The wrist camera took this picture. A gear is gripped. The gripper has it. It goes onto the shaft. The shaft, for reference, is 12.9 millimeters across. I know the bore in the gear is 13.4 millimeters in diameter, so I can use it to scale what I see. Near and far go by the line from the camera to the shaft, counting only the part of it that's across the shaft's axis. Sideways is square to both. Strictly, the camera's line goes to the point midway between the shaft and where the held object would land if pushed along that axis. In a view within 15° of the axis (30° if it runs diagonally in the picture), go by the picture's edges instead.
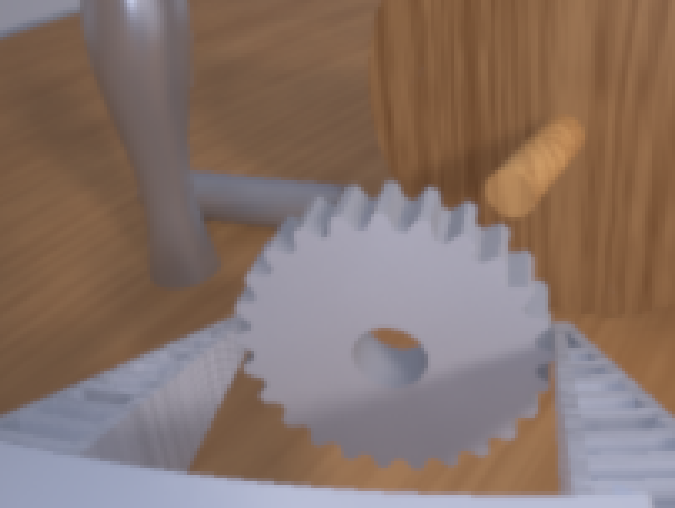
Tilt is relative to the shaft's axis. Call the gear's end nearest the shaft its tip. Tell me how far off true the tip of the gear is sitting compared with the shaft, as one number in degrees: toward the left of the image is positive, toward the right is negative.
16°
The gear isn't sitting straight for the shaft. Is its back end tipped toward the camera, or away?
Toward
